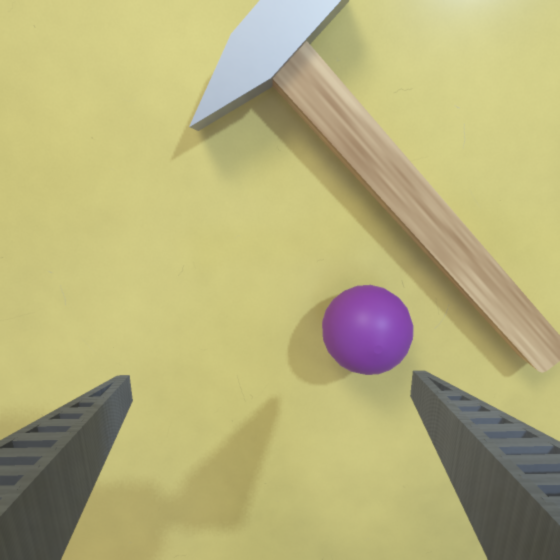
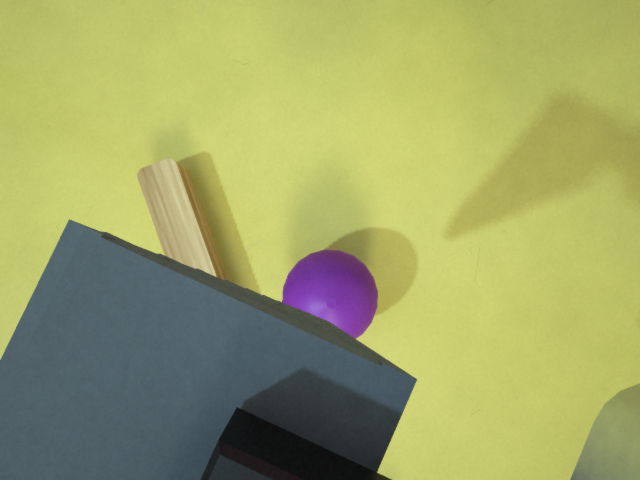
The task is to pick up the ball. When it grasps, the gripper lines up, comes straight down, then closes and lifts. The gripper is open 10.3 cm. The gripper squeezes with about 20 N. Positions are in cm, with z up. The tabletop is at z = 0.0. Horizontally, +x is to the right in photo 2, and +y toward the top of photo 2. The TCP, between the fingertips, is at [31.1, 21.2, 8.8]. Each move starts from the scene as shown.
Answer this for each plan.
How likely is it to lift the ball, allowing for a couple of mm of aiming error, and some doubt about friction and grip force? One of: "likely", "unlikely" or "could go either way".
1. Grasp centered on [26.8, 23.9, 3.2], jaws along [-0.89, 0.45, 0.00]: could go either way
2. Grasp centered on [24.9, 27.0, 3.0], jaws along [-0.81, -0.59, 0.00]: unlikely
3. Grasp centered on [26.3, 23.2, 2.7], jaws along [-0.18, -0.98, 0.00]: likely
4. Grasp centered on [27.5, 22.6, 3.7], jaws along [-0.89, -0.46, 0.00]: unlikely
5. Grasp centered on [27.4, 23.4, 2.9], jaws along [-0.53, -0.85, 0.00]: likely
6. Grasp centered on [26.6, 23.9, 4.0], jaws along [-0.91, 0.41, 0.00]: unlikely
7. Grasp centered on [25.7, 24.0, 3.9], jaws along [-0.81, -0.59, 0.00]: unlikely
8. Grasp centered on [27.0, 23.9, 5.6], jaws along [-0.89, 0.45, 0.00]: unlikely
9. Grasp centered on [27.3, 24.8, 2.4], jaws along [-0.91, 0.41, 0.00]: likely
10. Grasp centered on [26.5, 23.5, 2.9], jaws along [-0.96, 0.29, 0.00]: likely
